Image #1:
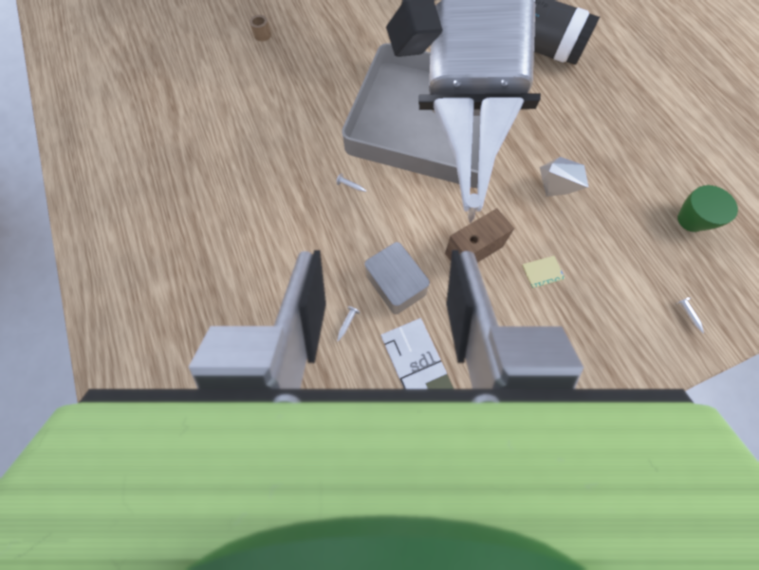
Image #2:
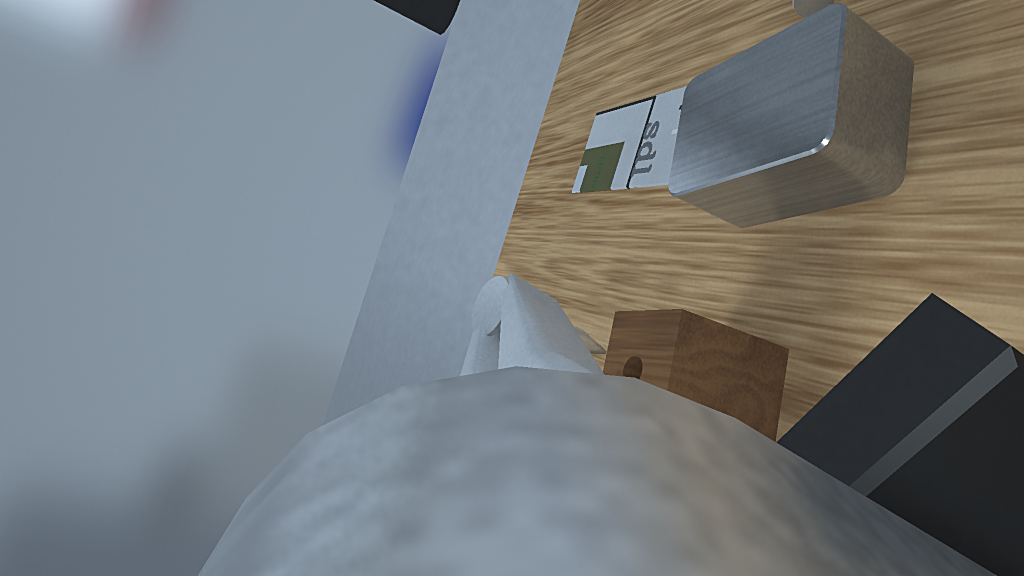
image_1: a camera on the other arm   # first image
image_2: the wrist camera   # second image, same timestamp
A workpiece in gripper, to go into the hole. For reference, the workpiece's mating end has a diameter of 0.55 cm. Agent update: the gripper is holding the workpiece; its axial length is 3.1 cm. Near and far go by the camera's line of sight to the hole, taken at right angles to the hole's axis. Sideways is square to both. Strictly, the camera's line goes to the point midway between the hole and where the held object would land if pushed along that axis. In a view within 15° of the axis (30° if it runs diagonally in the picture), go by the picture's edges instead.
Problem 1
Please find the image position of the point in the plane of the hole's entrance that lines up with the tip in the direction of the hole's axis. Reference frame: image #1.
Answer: x=466, y=231
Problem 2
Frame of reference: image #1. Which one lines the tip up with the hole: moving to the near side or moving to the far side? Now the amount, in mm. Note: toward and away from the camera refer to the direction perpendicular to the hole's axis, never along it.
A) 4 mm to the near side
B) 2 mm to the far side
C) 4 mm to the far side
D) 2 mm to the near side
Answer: A
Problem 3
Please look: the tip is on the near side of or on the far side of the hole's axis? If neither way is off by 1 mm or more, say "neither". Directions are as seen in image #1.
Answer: Far side
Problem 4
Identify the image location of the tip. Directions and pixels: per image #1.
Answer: x=470, y=222
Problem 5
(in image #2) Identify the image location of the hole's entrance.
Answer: x=629, y=369
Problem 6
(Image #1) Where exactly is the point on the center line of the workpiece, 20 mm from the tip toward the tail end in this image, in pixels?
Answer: x=472, y=208
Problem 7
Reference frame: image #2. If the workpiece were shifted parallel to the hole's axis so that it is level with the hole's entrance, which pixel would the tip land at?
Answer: x=657, y=368
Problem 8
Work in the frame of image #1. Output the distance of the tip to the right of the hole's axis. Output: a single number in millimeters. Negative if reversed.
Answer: -9
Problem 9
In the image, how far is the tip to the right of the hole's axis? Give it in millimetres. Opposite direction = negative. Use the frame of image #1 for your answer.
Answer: -9
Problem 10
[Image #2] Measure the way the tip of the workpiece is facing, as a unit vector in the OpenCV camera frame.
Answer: [0.79, 0.34, 0.51]
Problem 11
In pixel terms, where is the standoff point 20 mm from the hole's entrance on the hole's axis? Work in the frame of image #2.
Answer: x=561, y=349
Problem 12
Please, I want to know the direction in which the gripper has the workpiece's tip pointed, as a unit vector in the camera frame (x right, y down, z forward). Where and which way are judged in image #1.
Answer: [0.10, 0.40, 0.91]
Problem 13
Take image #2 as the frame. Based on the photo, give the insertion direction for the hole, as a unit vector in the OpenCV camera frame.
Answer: [0.85, 0.29, 0.43]
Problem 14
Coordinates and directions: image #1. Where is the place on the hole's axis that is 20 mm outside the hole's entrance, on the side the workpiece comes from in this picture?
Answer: x=479, y=228
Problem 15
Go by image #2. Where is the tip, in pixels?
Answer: x=605, y=352
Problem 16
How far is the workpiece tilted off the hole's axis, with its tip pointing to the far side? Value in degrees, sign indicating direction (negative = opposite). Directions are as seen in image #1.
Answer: -1
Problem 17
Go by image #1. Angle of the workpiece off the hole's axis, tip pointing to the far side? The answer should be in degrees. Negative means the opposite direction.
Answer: -1
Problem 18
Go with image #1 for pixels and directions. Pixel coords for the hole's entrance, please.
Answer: x=474, y=239
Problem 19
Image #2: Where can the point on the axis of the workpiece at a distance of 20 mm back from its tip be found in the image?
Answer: x=533, y=323
